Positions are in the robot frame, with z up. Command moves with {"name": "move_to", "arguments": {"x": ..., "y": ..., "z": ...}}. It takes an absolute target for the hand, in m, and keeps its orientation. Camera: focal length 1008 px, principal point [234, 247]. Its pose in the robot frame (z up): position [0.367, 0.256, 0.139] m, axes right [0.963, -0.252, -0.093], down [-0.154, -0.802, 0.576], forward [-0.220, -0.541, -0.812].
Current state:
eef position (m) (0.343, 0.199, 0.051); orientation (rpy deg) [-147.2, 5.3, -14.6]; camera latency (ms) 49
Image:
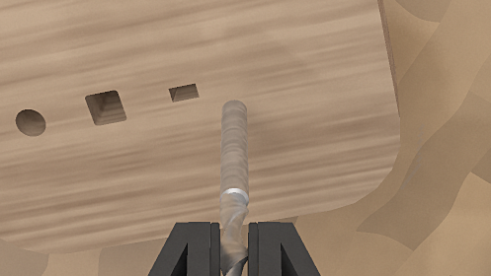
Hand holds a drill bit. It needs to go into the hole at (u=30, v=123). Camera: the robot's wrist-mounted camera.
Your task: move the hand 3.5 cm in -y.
{"name": "move_to", "arguments": {"x": 0.343, "y": 0.164, "z": 0.051}}
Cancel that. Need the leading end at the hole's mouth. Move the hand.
{"name": "move_to", "arguments": {"x": 0.314, "y": 0.201, "z": 0.048}}
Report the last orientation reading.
[-147.2, 5.3, -14.6]
